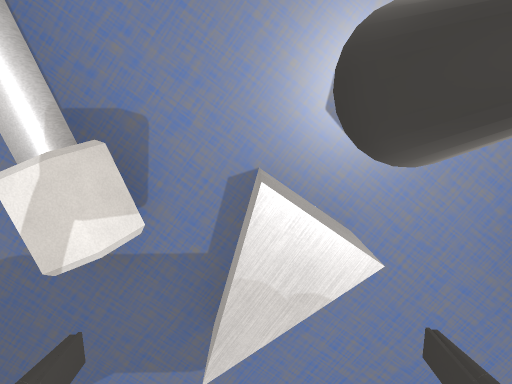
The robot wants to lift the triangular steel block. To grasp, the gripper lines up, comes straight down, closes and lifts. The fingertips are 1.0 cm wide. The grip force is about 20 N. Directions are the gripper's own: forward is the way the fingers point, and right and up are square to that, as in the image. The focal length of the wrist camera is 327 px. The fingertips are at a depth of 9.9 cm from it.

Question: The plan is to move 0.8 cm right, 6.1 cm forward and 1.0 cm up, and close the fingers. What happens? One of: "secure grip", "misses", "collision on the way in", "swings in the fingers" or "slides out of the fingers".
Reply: secure grip

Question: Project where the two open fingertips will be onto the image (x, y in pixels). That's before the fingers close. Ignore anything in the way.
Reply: [163, 244] and [377, 242]

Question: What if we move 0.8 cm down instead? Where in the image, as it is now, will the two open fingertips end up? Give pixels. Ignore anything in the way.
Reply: [87, 369] and [421, 364]

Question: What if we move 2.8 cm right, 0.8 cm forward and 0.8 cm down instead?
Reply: [184, 350] and [491, 345]

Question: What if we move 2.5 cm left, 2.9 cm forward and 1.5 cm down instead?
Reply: [60, 333] and [319, 330]

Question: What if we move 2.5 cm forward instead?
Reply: [117, 303] and [390, 300]

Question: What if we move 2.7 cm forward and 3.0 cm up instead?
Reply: [112, 226] and [393, 223]

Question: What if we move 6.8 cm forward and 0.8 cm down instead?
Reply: [153, 272] and [354, 270]
